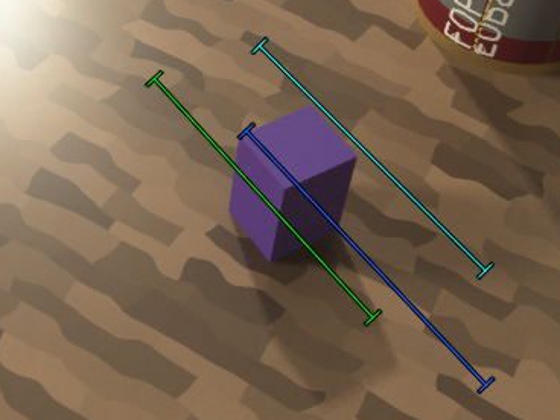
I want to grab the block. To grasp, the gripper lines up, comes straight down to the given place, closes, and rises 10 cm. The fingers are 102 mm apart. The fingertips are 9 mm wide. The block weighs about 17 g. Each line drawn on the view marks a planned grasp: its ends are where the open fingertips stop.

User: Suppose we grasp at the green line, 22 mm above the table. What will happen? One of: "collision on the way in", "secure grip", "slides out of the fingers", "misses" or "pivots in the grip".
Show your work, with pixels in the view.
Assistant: Open fingertips: (154, 78) and (372, 317)
Way in: clear.
The fingers overlap it by 11 mm from their tips.
Width at the pads: 22 mm
Once gripped, the pads press on it head-on.
Weight: about 17 g
Center of mass: (290, 184), 12 mm horizontally from the middle of where it's gripped
The pads can hold that.
Answer: secure grip
